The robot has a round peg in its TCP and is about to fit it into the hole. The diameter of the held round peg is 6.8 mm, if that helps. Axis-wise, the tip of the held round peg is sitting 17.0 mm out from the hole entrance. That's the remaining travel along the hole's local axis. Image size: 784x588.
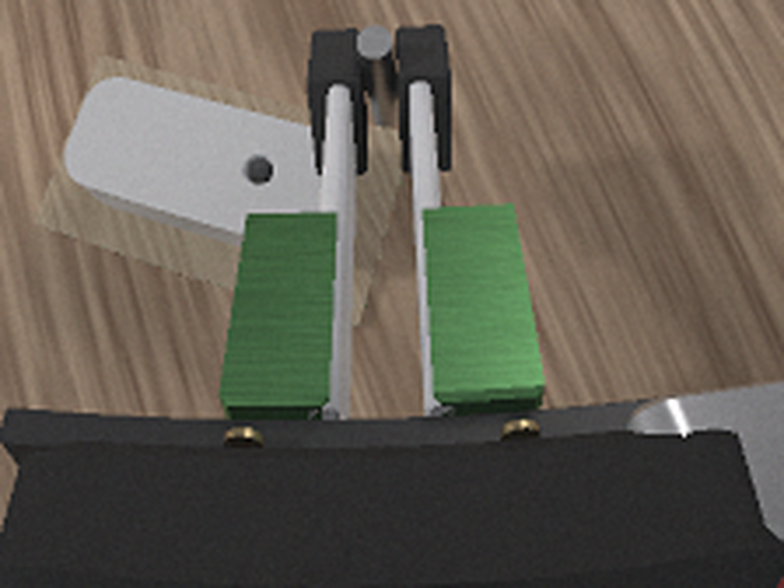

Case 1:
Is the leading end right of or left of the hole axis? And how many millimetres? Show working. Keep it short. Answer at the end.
Leading end at (387, 114), hole at (259, 170)
Gap along the axis ≈ 17.0 mm
Pushed straight in, it lands at (389, 138)
Its miss has a component of 133.9 px right
Scale that way ≈ 3.99 px/mm
Offset = 133.9 / 3.99 = 33.6 mm
=> Right, 33.6 mm
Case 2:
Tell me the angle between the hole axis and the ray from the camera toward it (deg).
20 degrees
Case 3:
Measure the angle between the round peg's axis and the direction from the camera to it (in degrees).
19 degrees
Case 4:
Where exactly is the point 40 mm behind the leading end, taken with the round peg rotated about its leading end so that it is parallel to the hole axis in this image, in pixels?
(380, 39)
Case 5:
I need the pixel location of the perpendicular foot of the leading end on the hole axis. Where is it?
(246, 148)
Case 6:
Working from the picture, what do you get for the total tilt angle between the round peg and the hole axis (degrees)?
2 degrees
